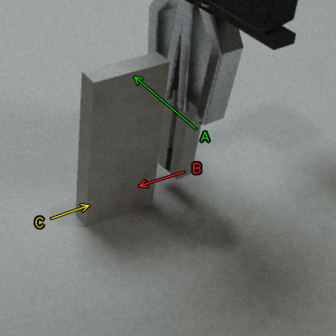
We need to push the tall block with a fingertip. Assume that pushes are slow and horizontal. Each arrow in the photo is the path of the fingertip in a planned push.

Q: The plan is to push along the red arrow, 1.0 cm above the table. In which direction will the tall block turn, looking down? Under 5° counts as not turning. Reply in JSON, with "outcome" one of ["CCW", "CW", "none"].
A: {"outcome": "none"}
